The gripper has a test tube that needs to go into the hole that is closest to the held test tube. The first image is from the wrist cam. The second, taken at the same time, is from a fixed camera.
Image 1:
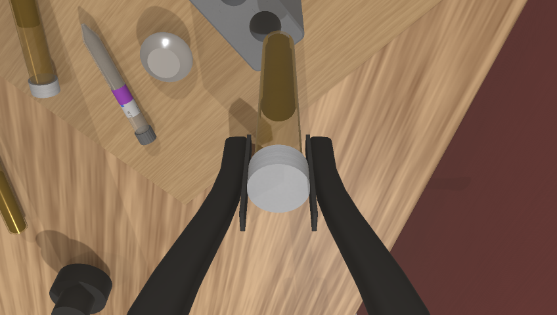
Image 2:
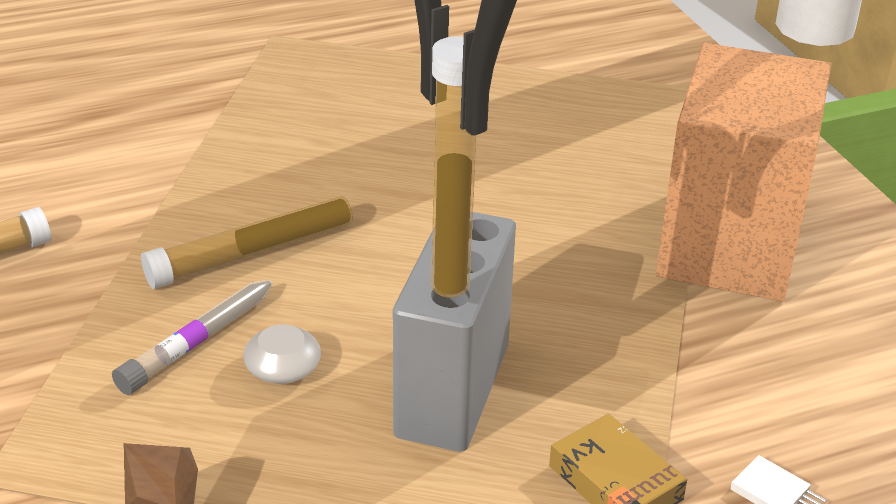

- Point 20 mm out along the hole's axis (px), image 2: (451, 258)
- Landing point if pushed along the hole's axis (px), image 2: (449, 308)
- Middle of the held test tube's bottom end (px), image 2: (450, 286)
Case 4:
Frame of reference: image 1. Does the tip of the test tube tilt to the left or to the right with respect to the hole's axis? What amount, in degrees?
Left, 1°
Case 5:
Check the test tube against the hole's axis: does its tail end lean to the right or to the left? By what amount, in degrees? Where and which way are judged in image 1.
Right, 1°
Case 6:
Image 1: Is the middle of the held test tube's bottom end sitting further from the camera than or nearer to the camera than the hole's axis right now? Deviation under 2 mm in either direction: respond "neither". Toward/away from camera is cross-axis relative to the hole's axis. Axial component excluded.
Further
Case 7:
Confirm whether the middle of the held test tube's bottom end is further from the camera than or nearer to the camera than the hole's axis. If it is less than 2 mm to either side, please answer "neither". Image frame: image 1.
Further
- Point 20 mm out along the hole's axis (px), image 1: (263, 41)
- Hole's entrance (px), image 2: (450, 295)
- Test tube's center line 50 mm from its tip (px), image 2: (453, 187)
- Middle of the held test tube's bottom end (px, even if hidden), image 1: (278, 45)
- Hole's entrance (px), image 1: (265, 27)
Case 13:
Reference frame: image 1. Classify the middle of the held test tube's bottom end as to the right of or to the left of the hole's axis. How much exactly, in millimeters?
Right, 7.2 mm
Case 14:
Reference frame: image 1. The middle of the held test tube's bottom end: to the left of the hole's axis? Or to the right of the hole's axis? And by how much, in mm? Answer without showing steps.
Right, 7.2 mm
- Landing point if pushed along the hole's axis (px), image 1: (278, 36)
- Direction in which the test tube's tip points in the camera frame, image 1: [0.00, -0.59, 0.81]
